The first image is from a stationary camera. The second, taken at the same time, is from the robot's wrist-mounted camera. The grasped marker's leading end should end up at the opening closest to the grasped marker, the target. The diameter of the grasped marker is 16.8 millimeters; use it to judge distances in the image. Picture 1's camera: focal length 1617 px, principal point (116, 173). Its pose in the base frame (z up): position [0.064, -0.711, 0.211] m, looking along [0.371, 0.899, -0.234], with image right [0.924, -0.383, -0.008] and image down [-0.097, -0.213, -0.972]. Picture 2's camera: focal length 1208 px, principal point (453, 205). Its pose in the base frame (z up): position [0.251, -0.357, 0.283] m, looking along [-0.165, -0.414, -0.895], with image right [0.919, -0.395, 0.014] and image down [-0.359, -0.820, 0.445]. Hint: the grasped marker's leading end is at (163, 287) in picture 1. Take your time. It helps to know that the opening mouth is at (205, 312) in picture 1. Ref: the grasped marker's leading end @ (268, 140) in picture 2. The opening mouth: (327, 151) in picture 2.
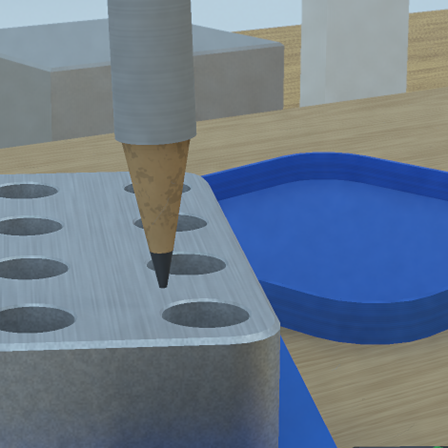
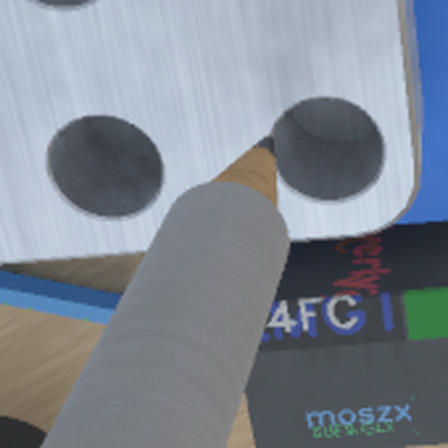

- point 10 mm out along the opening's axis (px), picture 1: (205, 266)
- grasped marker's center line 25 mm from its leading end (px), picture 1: (157, 171)
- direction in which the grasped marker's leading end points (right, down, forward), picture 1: [0.05, 0.97, 0.23]
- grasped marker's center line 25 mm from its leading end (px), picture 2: (237, 212)
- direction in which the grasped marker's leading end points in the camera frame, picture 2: [0.03, -0.45, 0.89]
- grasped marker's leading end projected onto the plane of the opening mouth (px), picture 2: (271, 129)
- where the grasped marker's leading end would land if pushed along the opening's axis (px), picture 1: (163, 307)
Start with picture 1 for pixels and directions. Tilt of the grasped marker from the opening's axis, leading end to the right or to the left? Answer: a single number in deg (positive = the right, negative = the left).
2.6
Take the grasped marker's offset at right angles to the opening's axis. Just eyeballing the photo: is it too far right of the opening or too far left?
It's too far left.
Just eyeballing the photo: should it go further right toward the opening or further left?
It should go further right.
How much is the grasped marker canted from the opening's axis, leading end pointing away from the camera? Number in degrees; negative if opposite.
0.2
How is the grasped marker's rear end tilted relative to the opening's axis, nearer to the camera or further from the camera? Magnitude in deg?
0.2 degrees nearer
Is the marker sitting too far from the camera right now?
Yes
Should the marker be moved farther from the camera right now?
No
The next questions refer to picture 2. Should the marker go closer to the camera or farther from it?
Farther
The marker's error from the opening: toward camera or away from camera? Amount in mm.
Toward camera, 1.3 mm.
